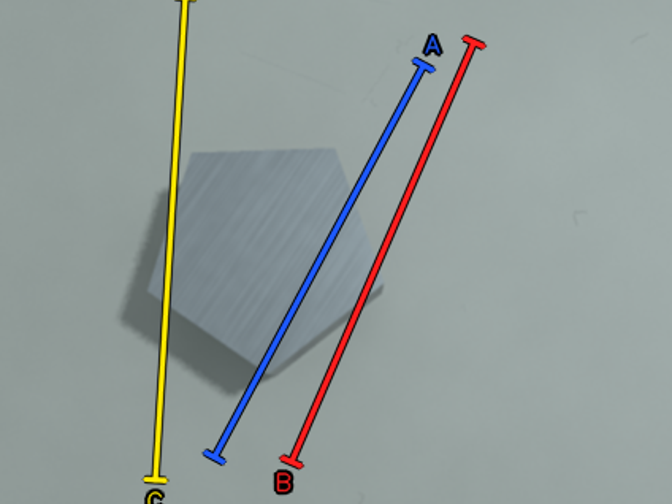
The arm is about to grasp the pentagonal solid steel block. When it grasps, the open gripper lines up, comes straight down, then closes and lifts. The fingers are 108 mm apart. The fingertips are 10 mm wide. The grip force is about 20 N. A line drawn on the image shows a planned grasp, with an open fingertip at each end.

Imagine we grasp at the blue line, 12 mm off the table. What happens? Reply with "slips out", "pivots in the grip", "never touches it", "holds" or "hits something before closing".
holds
